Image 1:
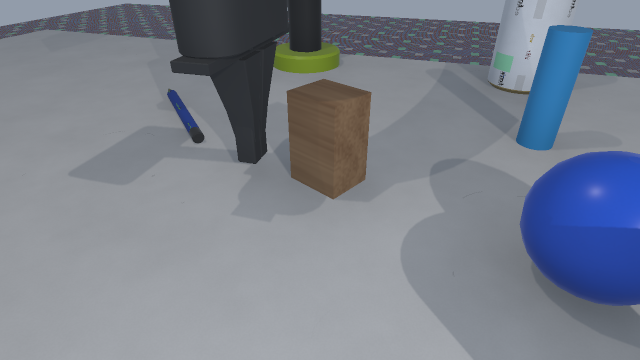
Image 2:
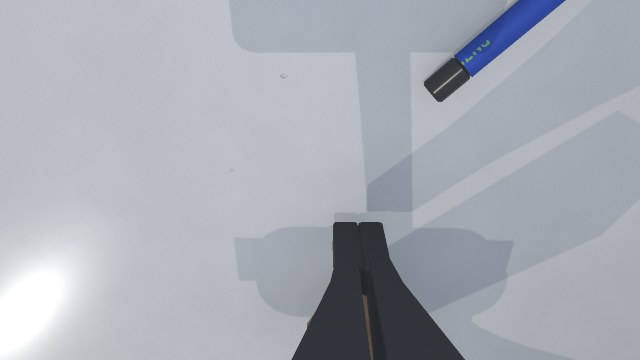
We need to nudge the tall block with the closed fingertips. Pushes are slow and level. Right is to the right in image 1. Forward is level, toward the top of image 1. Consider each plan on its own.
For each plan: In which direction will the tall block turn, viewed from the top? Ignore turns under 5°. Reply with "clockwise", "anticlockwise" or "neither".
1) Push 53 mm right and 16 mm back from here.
anticlockwise
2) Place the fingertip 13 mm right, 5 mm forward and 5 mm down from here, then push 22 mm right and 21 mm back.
anticlockwise
